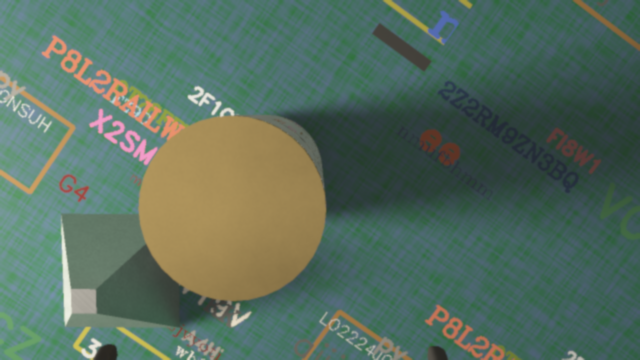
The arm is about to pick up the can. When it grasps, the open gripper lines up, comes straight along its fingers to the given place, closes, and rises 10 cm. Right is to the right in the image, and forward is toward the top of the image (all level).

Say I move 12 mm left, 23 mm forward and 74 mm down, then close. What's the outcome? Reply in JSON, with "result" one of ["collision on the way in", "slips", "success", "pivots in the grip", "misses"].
{"result": "success"}

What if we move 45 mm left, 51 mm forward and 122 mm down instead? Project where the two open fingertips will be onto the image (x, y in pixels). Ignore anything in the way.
(97, 126) and (272, 127)
